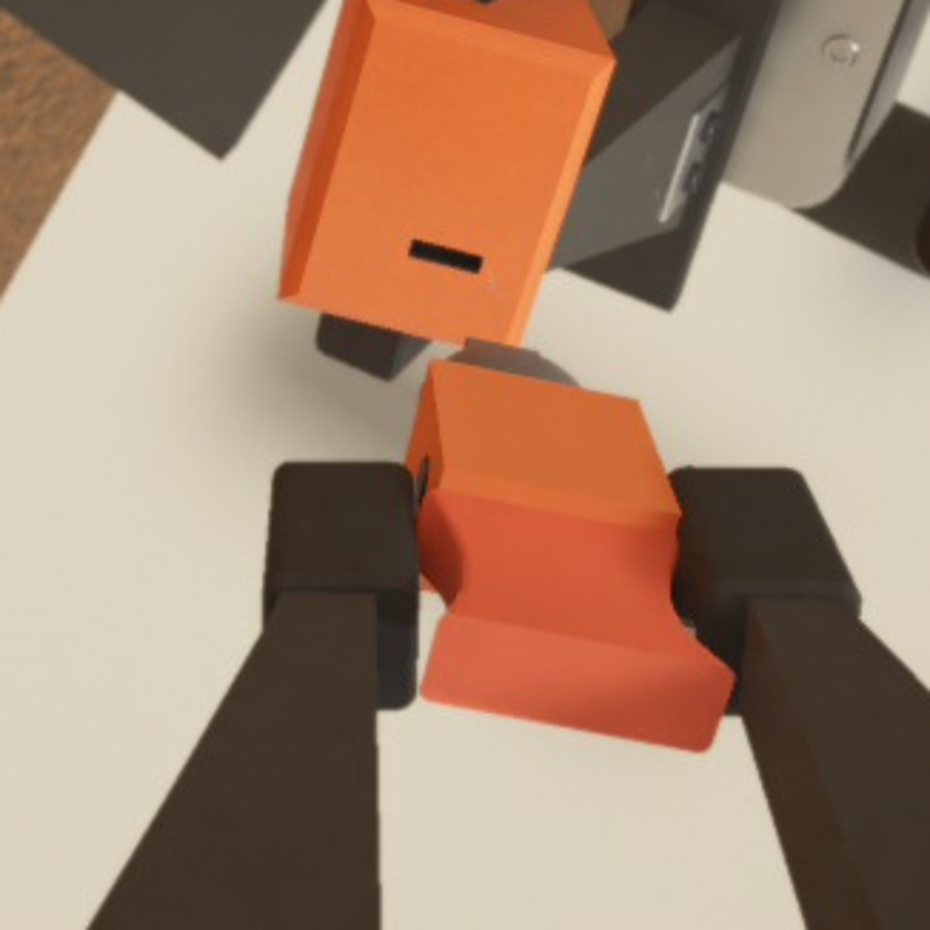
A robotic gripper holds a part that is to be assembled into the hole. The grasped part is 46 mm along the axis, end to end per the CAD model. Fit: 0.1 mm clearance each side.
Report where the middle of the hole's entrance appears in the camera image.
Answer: (445, 256)
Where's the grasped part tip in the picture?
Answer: (500, 349)
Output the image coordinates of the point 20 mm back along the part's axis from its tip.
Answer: (526, 464)
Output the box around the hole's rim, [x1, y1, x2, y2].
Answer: [409, 240, 482, 272]
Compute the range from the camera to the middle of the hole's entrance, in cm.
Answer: 15.6 cm
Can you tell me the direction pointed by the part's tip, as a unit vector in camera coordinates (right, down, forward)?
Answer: [0.02, -0.34, 0.94]
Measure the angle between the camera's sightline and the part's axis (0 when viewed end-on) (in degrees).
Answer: 22
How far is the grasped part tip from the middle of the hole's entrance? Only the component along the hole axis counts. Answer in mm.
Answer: 17 mm
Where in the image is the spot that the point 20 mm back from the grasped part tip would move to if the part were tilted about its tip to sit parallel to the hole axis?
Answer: (522, 473)
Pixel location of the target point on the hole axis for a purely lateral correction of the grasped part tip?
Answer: (455, 336)
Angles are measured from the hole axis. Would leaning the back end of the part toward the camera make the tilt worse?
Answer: Yes
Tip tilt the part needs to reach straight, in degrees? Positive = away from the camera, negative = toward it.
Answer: -2°
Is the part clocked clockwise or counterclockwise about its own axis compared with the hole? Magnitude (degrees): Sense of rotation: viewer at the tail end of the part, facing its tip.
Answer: 3 degrees counterclockwise
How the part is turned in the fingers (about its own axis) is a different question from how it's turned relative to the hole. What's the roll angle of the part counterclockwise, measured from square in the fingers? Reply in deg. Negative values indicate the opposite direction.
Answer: -12
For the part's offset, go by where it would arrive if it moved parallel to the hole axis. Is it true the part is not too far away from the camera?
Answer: No
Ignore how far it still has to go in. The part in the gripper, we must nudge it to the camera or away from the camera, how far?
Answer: To the camera, 2 mm.
